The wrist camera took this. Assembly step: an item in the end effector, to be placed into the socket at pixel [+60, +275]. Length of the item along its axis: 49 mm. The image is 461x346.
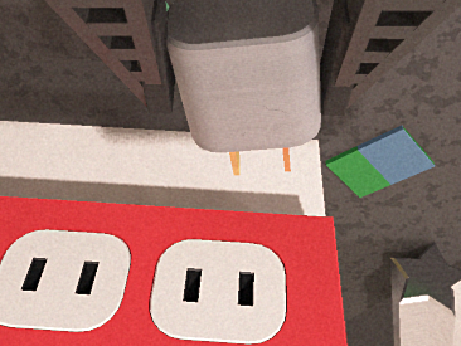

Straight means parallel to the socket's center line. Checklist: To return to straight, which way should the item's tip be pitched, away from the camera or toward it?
The tip should be pitched 2° toward the camera.
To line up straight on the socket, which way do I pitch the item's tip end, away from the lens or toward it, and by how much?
Toward the lens, 2°
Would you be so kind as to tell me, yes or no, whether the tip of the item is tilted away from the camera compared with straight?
Yes
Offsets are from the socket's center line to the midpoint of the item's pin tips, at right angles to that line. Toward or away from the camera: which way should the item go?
Toward the camera
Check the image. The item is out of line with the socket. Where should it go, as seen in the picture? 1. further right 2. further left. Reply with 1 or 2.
2
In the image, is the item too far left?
No
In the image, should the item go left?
Yes
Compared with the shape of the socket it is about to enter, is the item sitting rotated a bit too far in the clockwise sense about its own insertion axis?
No
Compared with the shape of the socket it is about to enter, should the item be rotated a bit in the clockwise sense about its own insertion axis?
Yes
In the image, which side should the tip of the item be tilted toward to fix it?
Left
